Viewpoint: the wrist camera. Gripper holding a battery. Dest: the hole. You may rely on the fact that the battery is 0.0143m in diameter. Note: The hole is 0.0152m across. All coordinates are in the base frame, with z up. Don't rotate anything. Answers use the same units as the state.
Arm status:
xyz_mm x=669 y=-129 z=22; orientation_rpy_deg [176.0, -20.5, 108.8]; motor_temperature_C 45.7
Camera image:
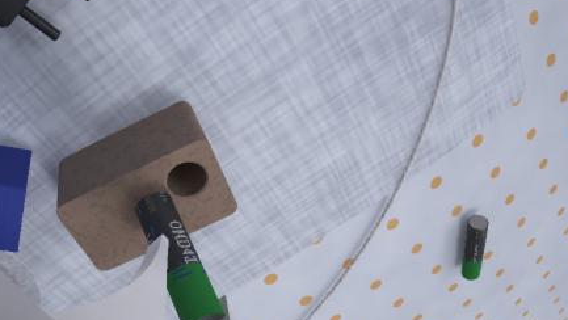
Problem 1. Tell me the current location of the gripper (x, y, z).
x=669 y=-129 z=22
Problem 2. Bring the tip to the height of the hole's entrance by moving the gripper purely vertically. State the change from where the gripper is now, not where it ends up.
x=0 y=0 z=-4
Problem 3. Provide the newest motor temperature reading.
45.7 C
